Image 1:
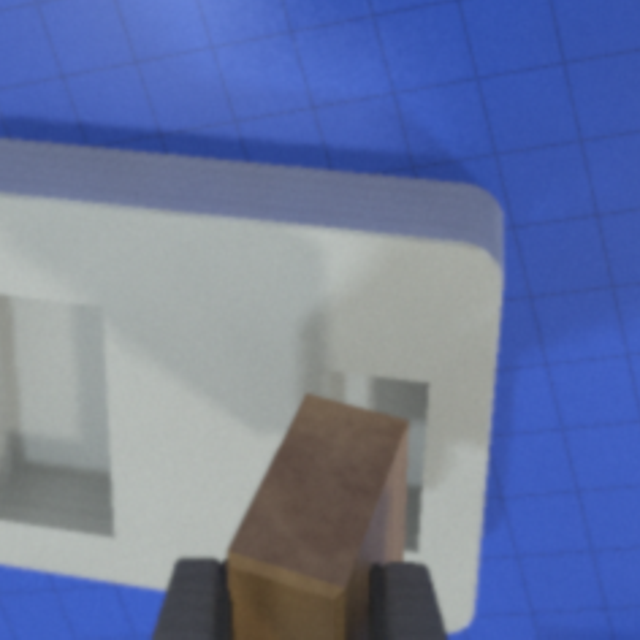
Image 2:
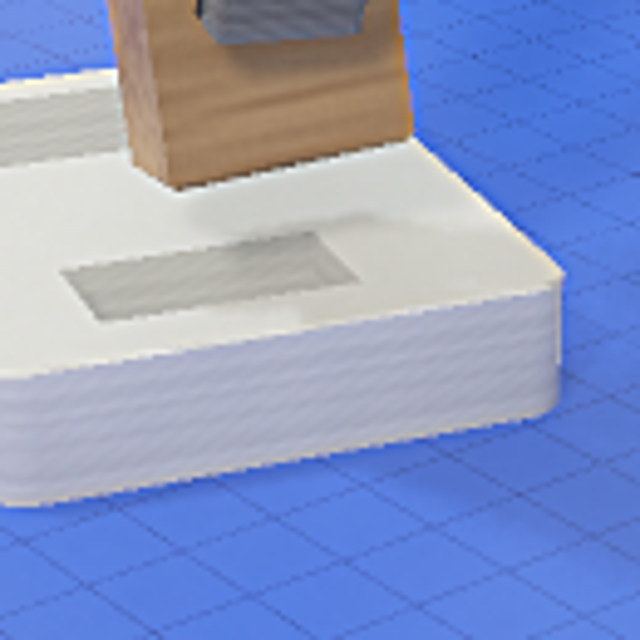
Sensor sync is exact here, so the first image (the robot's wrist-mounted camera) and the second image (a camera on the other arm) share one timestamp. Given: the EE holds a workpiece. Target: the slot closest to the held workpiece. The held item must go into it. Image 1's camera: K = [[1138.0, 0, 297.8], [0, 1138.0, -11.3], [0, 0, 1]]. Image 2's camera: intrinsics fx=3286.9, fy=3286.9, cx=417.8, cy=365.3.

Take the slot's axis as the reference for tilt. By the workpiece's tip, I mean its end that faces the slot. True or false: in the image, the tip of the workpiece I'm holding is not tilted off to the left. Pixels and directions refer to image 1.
True
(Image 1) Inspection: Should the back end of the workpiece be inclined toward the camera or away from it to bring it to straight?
The back end should be inclined 5° toward the camera.
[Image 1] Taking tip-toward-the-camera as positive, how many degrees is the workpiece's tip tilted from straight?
5 degrees
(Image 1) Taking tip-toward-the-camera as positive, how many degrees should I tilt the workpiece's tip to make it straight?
-5 degrees
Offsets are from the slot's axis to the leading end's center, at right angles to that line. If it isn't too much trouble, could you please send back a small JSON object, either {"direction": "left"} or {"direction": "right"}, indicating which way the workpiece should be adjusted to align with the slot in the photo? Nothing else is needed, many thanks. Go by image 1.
{"direction": "right"}
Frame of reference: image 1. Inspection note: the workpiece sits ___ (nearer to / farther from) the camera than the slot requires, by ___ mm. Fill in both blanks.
Nearer to, 6 mm
